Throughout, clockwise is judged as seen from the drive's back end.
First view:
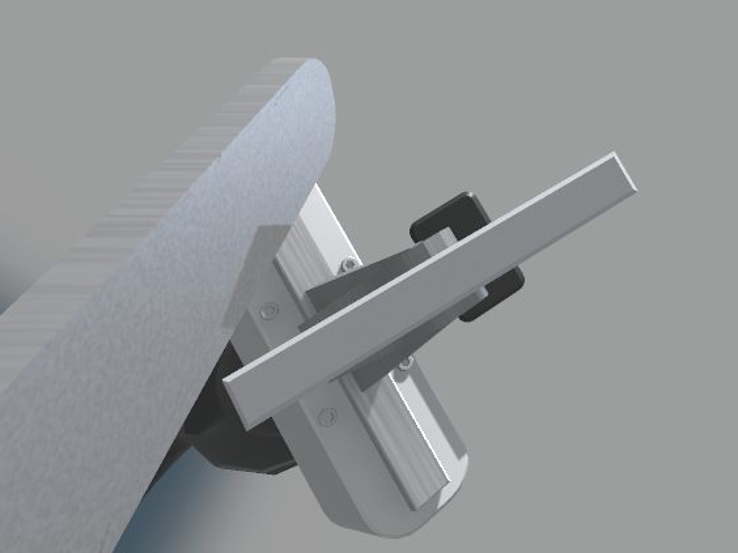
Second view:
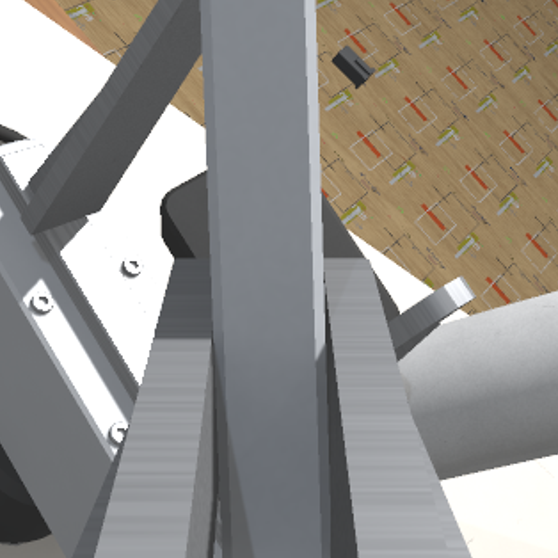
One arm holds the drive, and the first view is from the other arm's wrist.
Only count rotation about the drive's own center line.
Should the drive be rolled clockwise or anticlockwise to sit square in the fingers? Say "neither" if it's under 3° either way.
neither
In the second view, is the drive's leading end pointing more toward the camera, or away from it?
Away
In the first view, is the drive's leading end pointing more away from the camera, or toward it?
Toward
